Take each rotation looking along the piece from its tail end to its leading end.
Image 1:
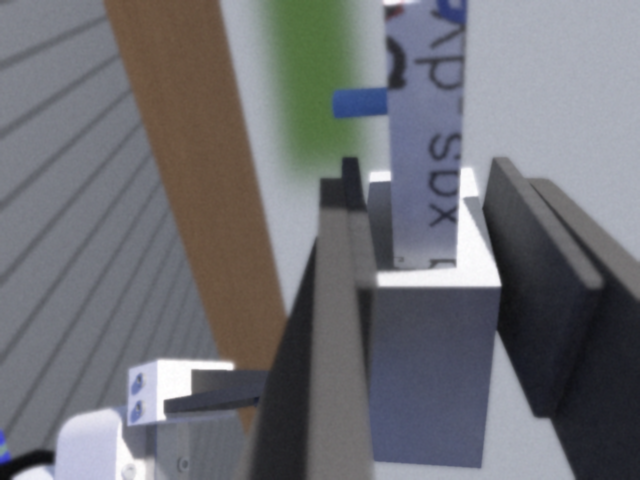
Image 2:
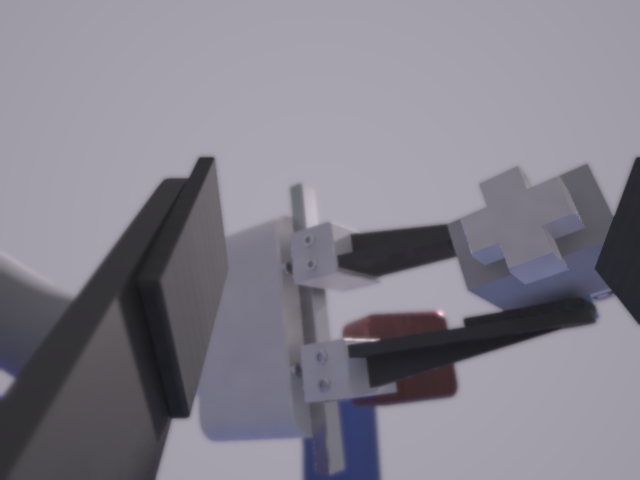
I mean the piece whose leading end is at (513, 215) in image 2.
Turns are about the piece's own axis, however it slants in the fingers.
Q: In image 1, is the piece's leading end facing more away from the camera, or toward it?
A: away
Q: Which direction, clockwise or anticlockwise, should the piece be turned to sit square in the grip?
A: anticlockwise
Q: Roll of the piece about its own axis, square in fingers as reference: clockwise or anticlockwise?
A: clockwise
